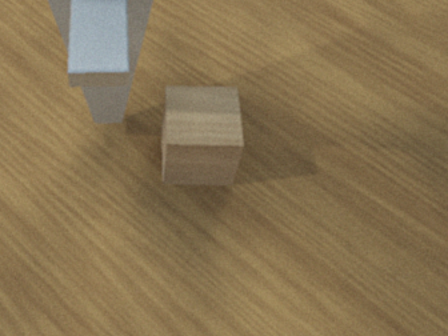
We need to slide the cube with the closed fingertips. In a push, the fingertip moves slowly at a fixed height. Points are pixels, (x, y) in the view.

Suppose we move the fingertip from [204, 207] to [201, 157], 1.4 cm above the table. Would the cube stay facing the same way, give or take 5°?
Yes.
